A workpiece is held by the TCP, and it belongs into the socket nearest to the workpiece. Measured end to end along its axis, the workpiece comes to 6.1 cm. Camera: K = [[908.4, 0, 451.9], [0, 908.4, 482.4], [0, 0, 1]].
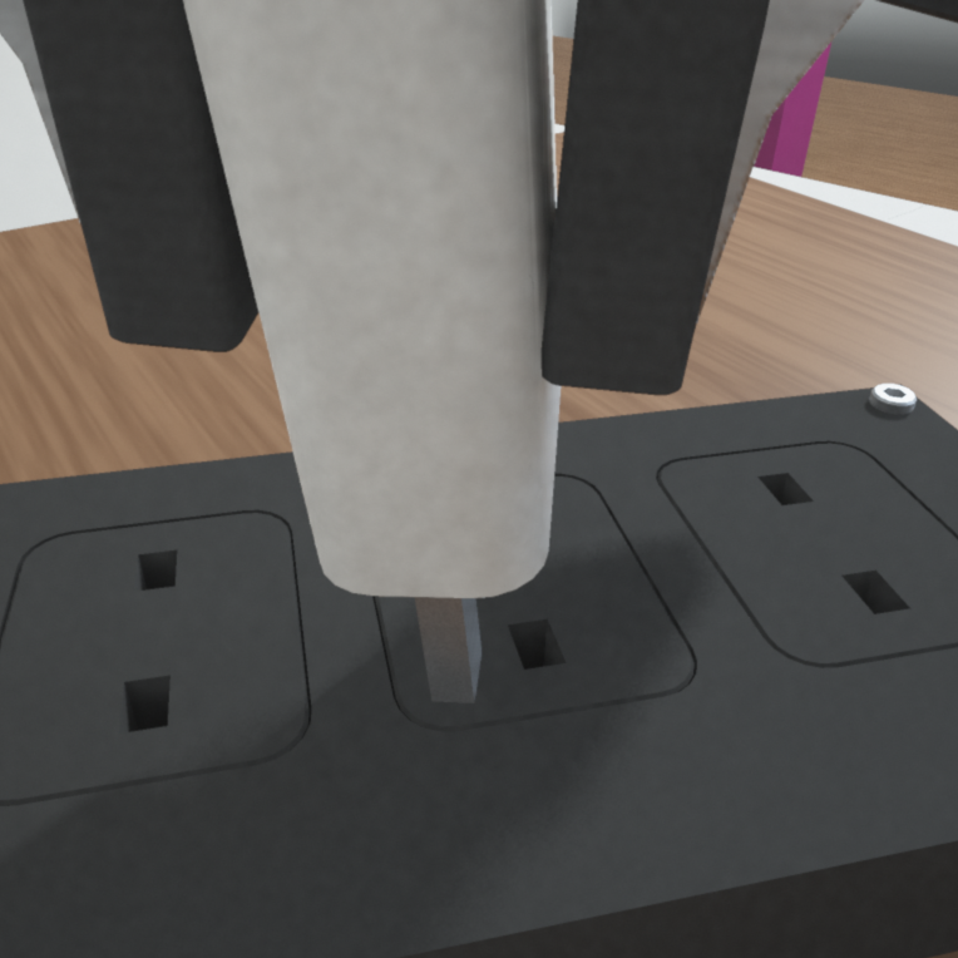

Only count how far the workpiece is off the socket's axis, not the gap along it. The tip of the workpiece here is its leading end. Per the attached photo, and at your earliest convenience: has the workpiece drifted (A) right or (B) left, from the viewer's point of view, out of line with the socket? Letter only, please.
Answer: B

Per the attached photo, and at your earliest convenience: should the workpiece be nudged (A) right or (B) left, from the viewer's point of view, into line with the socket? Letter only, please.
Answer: A

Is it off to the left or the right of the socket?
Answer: left

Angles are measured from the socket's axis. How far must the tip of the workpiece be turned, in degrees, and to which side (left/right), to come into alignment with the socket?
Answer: 5.6 degrees, left

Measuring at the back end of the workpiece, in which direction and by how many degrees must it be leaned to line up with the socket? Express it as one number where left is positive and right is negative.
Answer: -5.6°

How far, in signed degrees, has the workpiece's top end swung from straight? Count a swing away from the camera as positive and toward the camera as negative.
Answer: -1.7°

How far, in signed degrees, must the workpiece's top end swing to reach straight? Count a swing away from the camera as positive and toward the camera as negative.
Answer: +1.7°

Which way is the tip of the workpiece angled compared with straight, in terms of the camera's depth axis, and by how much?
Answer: Away from the camera, 1.7°

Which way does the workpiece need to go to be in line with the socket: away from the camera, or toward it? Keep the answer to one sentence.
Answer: It needs to go away from the camera.

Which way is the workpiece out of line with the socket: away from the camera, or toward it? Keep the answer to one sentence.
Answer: It is out of line toward the camera.

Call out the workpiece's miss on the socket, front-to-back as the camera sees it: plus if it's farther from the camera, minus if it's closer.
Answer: -14.1 mm

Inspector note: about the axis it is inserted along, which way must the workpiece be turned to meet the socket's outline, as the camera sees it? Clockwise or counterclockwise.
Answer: counterclockwise
